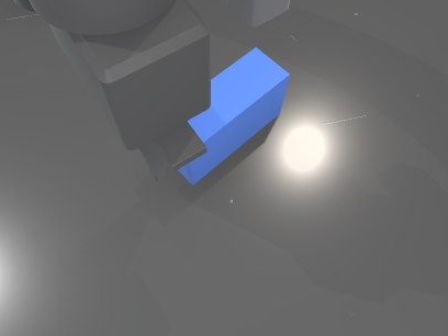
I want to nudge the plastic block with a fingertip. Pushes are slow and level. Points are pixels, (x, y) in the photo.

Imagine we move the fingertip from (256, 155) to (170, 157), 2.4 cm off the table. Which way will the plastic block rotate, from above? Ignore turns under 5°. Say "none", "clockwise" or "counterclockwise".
clockwise

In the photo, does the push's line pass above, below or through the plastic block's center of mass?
Below it

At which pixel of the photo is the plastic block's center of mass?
(224, 116)

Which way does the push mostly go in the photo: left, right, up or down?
left
